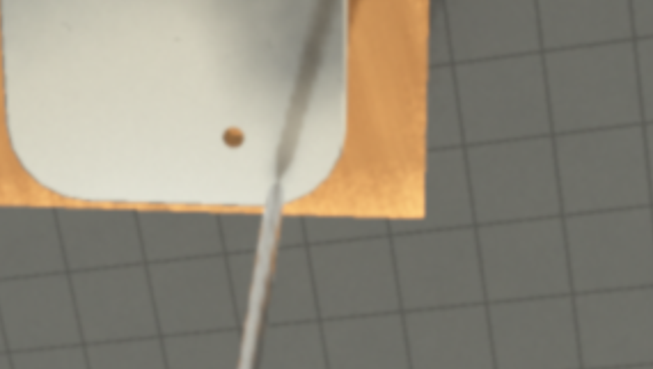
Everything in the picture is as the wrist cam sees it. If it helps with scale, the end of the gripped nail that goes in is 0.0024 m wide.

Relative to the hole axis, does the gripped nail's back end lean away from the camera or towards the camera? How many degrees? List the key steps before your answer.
If it were straight, the gripped nail would be seen about 21° from end-on
It's seen about 24° from end-on
Its back end leans 24 - 21 = 3° away from the camera, so its tip points towards the camera
=> 3° away

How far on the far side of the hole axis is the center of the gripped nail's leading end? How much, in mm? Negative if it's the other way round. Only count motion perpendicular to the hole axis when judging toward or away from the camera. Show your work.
Tip at x=278, y=181, hole at x=233, y=137
Gap along the axis ≈ 0.2 mm
Pushed straight in, it lands at x=278, y=180
Its miss has a component of 31.5 px away from the camera
Scale that way ≈ 6.97 px/mm
Offset = 31.5 / 6.97 = 4.5 mm
=> 4.5

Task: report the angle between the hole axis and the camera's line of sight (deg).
20

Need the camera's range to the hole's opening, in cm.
18.5 cm

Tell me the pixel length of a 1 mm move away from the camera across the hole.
7.0

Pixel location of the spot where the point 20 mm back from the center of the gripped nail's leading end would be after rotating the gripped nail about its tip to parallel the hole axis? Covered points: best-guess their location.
x=267, y=240
